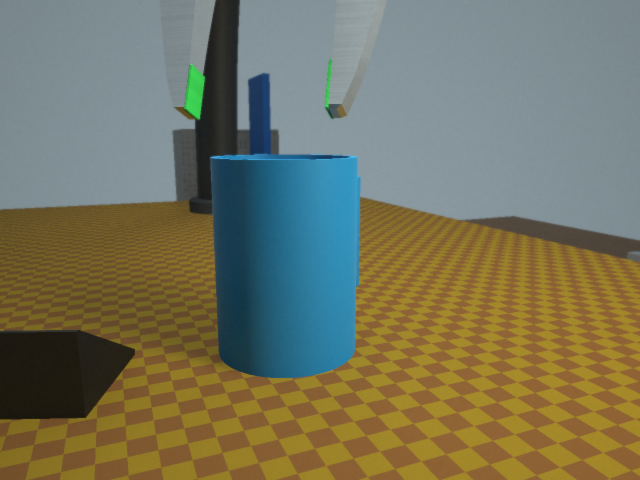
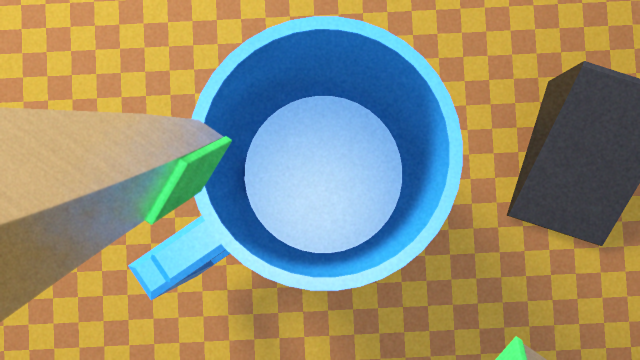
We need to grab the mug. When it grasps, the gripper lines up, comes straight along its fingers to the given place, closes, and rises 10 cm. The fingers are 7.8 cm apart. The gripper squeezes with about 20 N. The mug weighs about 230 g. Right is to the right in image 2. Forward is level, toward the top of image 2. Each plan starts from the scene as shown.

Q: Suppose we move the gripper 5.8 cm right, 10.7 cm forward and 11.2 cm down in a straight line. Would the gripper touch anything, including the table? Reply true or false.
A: true

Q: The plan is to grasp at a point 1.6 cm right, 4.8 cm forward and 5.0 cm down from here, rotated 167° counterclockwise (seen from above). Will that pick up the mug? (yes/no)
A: no

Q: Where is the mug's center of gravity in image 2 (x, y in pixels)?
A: [309, 177]

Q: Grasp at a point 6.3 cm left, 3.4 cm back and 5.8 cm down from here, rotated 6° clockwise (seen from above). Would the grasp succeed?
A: No

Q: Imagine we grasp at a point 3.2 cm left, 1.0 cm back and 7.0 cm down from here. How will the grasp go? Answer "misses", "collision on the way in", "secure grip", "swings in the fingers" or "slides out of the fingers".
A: secure grip

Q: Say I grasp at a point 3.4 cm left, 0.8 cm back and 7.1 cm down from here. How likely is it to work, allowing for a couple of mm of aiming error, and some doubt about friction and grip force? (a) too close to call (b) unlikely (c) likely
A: c
